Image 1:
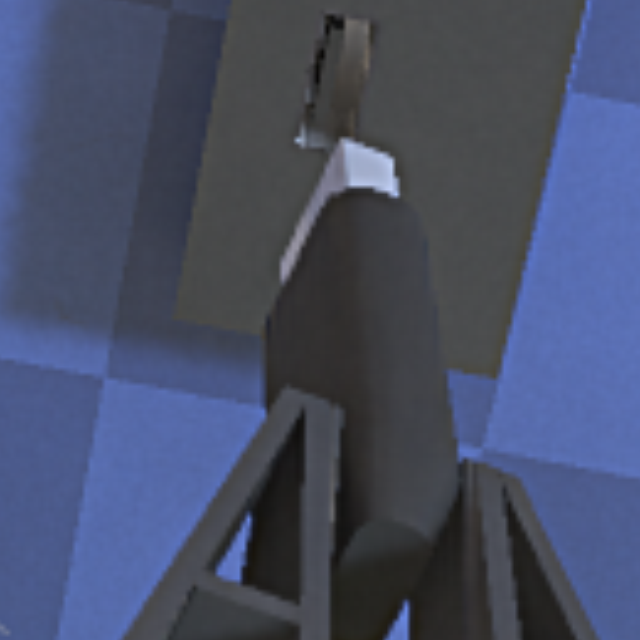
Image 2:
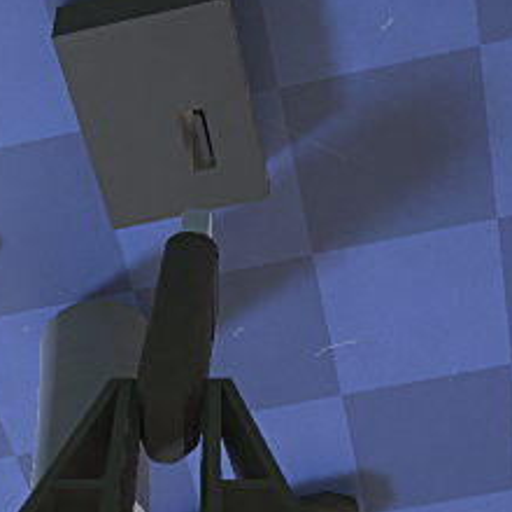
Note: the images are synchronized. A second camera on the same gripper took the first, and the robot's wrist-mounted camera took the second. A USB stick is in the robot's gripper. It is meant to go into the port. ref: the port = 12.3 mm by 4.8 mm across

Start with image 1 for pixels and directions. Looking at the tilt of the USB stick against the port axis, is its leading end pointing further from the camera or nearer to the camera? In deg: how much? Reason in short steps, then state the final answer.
If it were straight, the USB stick would be seen about 20° from end-on
It's seen about 27° from end-on
Its back end leans 27 - 20 = 7° further from the camera, so its leading end points nearer to the camera
So: Nearer, 7 deg

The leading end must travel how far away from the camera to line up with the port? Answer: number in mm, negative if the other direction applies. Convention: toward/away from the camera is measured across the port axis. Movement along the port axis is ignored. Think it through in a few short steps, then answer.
Image 1: leading end at (336, 210), port at (337, 84)
Image 2: leading end at (198, 241), port at (197, 141)
Let g be the gap along the axis, d the offset away from image 1's camera, and s the offset to the right in image 1
s ≈ 0.6 mm
In image 1 it looks 9.8 mm out along the axis: 0.31 g + 0.95 d = 9.8
In image 2 it looks 16.0 mm out along the axis: 0.47 g - 0.83 d + 0.29 s = 16.0
Solving: g = 32.9 mm, d = -0.4 mm
So: +0.4

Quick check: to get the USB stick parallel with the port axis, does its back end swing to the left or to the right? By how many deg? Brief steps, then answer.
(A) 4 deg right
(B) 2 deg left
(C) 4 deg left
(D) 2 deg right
Leading end at (336, 210)
50 mm back along its center line: (368, 565)
If it were straight, that would be at (320, 492)
The difference has a component of 52.9 px to the right
At about 16.03 px/mm, that's 52.9 / 16.03 = 3.3 mm
Its back end leans asin(3.3 / 50) = 4° that way, so its leading end points to the left
So: C

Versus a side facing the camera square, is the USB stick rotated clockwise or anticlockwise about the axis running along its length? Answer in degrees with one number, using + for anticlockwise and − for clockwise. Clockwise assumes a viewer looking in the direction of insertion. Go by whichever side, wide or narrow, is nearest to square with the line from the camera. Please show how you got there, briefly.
Across its leading end, its midline runs from (309, 200) to (362, 220)
Square to the camera, that would run from (307, 213) to (365, 208)
So it's rolled about 28° clockwise
So: -28

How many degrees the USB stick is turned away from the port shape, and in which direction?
13° clockwise
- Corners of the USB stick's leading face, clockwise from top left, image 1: (340, 136), (394, 156), (331, 283), (279, 263)
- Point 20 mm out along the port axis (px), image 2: (199, 197)
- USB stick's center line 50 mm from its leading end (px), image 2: (166, 421)
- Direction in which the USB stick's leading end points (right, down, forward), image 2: [0.07, -0.56, 0.83]
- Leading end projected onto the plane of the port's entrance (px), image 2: (195, 143)
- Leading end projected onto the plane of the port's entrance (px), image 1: (343, 80)

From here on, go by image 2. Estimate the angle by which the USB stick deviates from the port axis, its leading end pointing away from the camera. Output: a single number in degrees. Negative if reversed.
+4

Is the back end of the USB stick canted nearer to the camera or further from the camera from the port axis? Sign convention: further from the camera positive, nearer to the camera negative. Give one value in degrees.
-4
